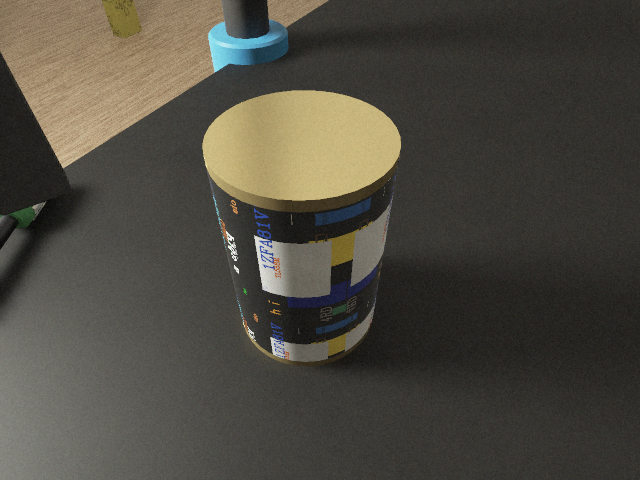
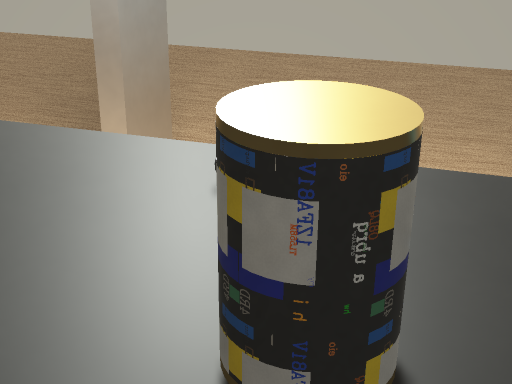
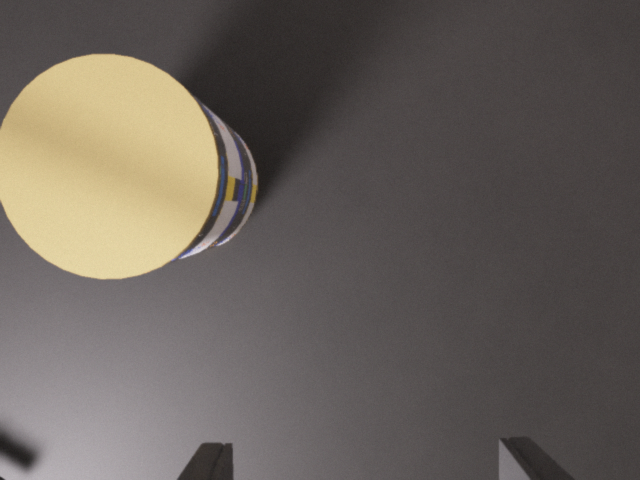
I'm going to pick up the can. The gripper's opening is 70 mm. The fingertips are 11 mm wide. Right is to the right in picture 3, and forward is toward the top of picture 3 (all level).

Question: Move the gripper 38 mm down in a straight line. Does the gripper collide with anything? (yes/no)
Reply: no
